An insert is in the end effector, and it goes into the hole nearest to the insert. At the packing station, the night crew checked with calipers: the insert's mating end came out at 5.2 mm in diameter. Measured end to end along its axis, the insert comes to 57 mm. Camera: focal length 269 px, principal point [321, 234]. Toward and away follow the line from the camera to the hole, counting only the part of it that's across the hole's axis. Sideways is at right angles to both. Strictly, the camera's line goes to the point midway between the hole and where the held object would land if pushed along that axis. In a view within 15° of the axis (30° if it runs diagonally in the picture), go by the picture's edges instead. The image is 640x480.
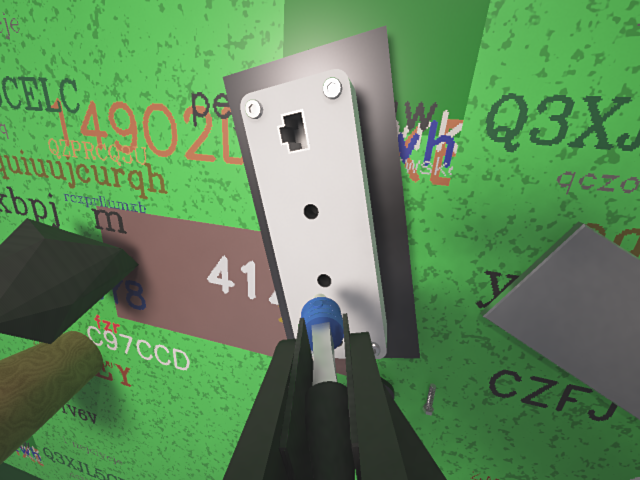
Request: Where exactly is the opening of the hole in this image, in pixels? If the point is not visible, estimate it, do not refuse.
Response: [324, 280]
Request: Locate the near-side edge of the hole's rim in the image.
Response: [327, 275]
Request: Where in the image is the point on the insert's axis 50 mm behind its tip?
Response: [332, 453]
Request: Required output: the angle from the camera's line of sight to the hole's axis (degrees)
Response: 30 degrees
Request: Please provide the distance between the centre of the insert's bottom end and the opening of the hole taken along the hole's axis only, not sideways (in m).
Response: 0.0156 m
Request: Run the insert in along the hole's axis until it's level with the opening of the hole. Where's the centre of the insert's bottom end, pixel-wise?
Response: [329, 279]
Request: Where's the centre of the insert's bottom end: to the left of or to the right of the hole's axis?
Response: Right
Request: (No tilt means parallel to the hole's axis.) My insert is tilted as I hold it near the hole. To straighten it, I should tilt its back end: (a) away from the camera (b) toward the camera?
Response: a
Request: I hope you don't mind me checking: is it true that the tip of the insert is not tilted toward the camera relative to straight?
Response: Yes
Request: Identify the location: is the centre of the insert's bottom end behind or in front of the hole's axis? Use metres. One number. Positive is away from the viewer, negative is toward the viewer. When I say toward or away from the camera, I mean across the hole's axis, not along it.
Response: -0.0015
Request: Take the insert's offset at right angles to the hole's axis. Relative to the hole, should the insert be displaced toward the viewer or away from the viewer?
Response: Away from the viewer
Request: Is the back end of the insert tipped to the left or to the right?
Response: right
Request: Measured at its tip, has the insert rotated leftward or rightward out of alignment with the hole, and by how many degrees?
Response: Leftward, 14°
